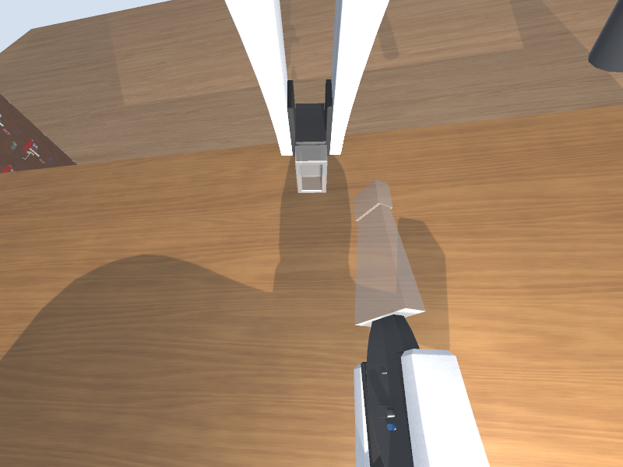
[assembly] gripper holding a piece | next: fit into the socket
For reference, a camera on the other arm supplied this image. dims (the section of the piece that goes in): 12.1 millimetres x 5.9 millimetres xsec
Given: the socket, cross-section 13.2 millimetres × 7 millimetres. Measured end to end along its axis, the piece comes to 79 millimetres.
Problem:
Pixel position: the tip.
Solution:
(370, 191)

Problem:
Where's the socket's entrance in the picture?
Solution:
(311, 178)

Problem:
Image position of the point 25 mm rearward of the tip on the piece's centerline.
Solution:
(379, 257)

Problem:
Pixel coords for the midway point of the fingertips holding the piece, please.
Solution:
(397, 358)

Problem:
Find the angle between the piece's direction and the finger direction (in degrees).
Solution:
2

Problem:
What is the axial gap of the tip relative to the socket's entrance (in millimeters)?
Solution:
5.0

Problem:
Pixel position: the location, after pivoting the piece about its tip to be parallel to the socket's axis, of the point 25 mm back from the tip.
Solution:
(379, 256)

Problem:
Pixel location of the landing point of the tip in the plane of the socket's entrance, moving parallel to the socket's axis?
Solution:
(368, 179)

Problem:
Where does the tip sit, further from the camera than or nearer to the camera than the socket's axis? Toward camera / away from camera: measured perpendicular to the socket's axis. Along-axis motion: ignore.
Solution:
Further

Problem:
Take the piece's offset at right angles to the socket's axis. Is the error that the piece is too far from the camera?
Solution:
Yes

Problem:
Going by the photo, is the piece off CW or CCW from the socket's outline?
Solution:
It's off 30° CW.

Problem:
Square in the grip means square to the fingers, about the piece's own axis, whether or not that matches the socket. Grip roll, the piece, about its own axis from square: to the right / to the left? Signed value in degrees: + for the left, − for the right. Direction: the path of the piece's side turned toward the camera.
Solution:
-9

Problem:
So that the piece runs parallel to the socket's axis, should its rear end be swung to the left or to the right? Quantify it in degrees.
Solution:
0°
